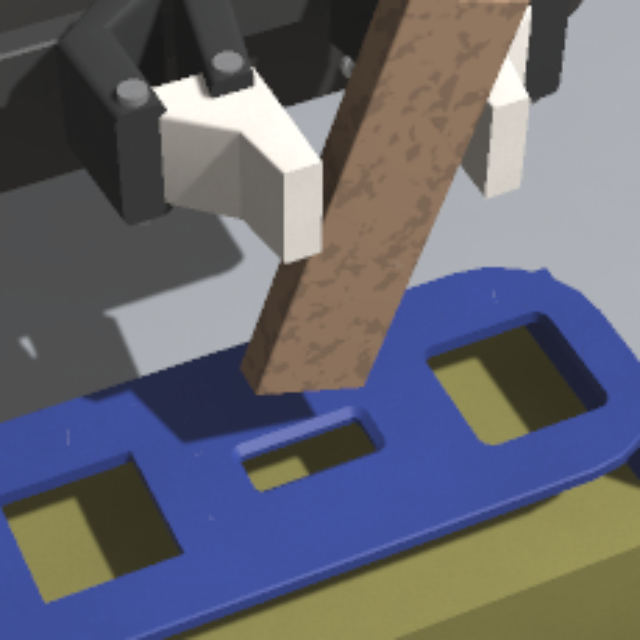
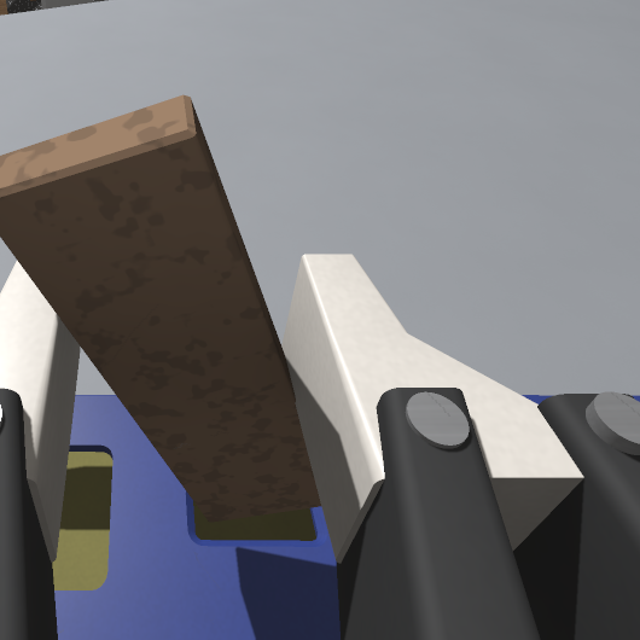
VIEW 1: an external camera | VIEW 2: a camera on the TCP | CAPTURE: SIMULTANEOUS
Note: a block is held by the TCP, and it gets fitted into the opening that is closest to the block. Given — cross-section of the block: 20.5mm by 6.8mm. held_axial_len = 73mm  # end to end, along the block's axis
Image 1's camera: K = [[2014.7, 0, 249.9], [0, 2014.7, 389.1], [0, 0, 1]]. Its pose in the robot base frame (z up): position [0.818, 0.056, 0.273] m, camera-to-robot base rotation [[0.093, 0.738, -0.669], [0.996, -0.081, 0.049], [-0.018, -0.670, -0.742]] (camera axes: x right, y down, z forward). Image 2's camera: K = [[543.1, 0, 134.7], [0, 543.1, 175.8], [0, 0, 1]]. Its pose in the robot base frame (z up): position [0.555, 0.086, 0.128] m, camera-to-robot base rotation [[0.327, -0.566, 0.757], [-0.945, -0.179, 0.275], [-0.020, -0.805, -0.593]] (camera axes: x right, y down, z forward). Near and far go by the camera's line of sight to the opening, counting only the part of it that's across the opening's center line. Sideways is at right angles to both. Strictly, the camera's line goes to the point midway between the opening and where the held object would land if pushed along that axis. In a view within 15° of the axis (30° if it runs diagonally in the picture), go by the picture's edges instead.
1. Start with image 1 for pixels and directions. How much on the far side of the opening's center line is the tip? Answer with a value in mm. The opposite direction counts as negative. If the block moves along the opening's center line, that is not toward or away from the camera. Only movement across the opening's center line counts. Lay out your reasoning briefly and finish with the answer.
Image 1: tip at (301, 379), opening at (308, 448)
Image 2: tip at (266, 492), opening at (254, 511)
Let g be the gap along the axis, d the offset away from image 1's camera, and s the offset to the right in image 1
s ≈ -1.2 mm
In image 1 it looks 11.1 mm out along the axis: 0.65 g + 0.76 d = 11.1
In image 2 it looks 3.3 mm out along the axis: 0.4 g - 0.92 d + 0.02 s = 3.3
Solving: g = 14.1 mm, d = 2.5 mm
So: 2.5

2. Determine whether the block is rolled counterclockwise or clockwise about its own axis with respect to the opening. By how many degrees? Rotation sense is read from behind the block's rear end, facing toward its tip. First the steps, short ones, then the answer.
Across its tip, its midline runs from (249, 383) to (352, 375)
Matched to the opening, that would run from (249, 382) to (352, 375)
So it's rolled about 0°
So: 0°

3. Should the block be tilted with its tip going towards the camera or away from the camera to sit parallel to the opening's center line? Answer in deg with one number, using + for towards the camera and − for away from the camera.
-9

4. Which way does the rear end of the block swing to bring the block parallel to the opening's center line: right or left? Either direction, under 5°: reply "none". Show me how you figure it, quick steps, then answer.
Tip at (301, 379)
50 mm back along its center line: (405, 123)
If it were straight, that would be at (301, 143)
The difference has a component of 104.9 px right
At about 6.92 px/mm, that's 104.9 / 6.92 = 15.2 mm
Its rear end leans asin(15.2 / 50) = 18° that way, so its tip points left
So: Left

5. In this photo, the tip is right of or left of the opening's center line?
Left

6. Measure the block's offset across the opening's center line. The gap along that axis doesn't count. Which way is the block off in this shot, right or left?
It's off to the left.
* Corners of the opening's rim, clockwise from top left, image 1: (237, 451), (357, 410), (379, 444), (257, 487)
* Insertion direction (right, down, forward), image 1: [0.02, 0.67, 0.74]
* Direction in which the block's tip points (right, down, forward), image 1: [-0.29, 0.75, 0.60]
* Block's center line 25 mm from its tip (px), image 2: (226, 417)
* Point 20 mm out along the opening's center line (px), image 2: (268, 457)
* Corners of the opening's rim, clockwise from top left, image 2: (192, 487), (309, 487), (320, 537), (196, 536)
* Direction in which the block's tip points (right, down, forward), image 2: [0.36, 0.75, 0.56]
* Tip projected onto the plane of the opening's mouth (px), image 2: (257, 528)
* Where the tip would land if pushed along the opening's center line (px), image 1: (301, 436)
